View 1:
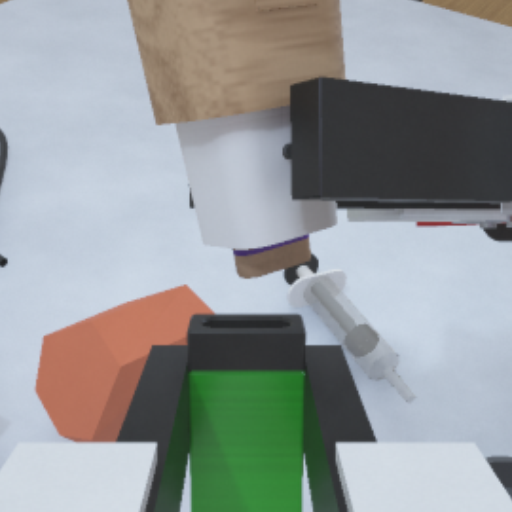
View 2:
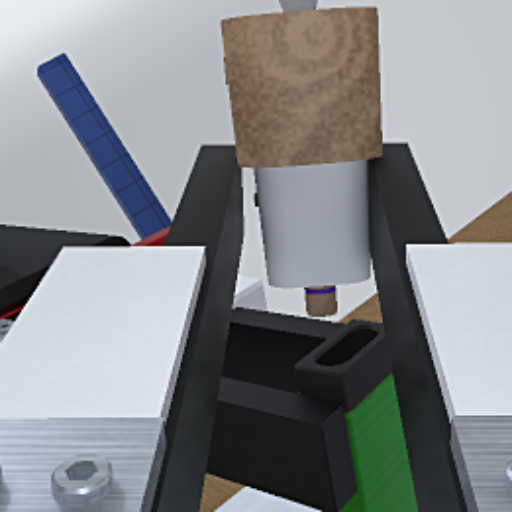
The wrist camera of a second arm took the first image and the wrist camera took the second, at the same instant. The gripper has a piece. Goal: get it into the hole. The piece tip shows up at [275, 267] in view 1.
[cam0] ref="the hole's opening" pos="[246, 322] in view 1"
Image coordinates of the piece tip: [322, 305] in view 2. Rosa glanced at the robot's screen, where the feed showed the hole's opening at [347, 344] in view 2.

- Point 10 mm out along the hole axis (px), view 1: [246, 265]
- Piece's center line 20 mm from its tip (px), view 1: [257, 148]
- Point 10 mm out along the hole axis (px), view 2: [338, 293]
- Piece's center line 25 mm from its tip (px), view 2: [311, 163]
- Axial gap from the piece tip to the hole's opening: 9.7 mm
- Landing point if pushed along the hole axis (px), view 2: [331, 356]
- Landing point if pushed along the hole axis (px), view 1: [274, 322]

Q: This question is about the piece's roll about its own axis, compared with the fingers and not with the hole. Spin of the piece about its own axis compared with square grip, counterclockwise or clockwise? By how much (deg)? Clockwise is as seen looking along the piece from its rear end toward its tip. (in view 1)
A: 1 deg clockwise

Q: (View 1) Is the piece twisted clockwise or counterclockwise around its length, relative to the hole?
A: Counterclockwise

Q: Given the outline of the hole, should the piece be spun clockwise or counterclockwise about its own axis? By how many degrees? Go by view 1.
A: 36 deg clockwise

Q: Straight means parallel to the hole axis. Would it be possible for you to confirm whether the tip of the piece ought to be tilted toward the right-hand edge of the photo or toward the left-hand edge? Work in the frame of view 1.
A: It ought to be tilted toward the left-hand edge.
